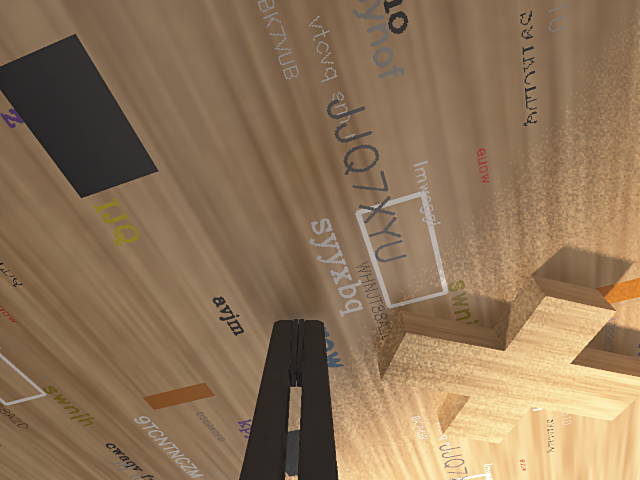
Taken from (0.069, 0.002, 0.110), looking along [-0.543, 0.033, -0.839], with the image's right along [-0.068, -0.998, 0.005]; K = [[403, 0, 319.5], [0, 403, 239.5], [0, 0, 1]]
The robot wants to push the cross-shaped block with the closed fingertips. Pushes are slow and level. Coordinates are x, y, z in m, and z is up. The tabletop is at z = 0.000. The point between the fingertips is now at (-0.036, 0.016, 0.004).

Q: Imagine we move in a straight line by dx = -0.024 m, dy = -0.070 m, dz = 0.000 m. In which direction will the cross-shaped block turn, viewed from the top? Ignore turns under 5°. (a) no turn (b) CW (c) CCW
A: a

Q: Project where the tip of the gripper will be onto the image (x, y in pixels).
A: (485, 360)

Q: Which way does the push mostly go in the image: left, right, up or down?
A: right

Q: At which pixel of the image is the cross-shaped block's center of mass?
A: (512, 368)

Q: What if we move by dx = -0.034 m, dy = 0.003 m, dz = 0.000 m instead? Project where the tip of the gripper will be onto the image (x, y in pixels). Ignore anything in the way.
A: (299, 386)

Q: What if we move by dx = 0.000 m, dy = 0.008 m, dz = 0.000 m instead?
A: (277, 327)

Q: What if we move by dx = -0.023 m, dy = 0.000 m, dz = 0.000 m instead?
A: (304, 368)
